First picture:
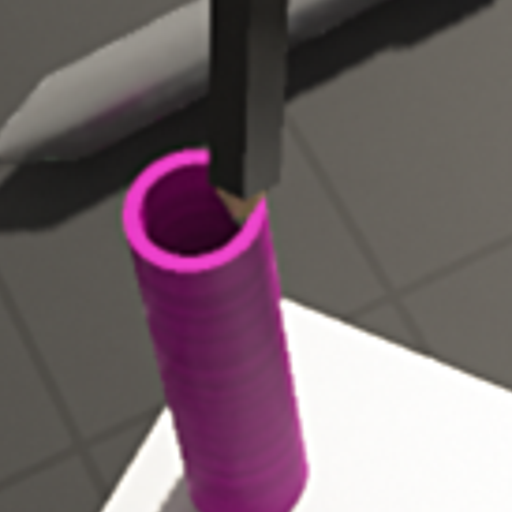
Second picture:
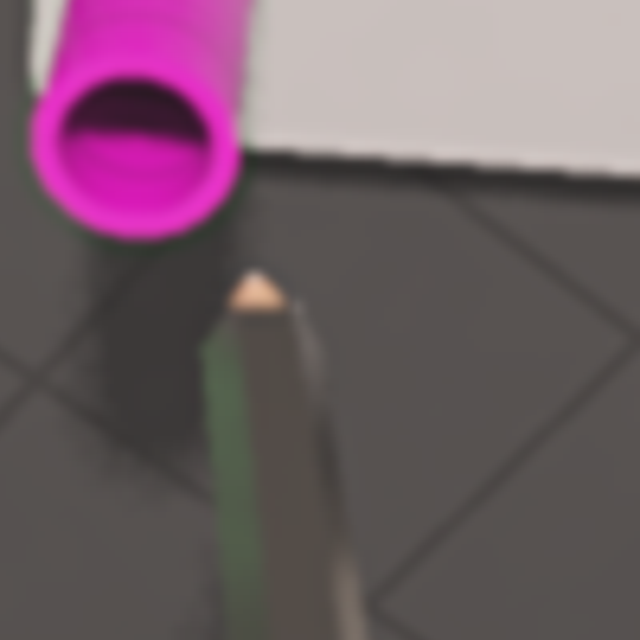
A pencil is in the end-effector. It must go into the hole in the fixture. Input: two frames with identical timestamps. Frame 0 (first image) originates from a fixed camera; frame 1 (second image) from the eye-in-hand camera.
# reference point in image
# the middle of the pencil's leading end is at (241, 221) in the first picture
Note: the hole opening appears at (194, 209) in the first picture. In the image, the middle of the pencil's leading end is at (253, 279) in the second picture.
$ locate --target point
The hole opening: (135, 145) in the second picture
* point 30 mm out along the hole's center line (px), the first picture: (157, 31)

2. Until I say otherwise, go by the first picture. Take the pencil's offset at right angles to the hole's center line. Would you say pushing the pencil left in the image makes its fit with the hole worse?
No
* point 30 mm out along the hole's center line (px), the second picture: (95, 373)

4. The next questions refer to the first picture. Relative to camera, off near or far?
Near

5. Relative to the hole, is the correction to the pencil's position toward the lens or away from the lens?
Away from the lens
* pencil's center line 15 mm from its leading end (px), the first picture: (244, 133)
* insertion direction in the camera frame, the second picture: [0.00, -0.56, 0.83]
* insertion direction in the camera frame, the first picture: [0.03, 0.66, 0.75]
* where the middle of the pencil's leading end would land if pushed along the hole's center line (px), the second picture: (261, 209)

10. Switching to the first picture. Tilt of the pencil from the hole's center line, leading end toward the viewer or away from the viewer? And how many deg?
1.6° away

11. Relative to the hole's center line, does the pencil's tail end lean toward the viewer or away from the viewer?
toward

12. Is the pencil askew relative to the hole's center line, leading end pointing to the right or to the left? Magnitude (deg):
6.4° left
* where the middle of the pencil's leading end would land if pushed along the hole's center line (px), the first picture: (251, 276)
